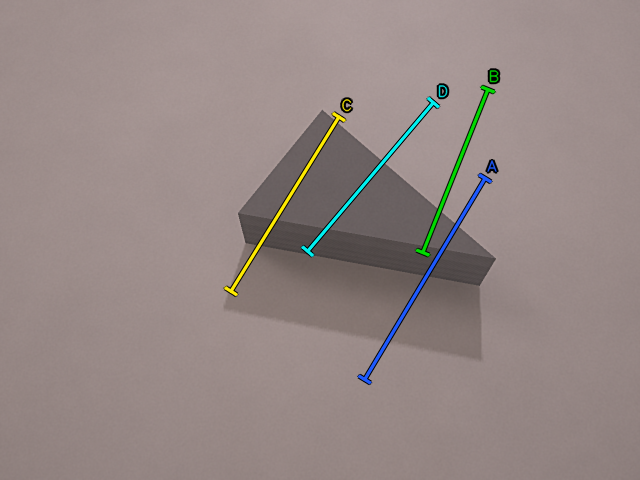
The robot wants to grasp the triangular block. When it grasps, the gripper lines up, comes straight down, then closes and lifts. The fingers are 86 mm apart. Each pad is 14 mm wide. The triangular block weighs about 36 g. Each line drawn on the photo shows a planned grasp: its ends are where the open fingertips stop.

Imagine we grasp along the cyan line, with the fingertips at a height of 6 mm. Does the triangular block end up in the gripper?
No.
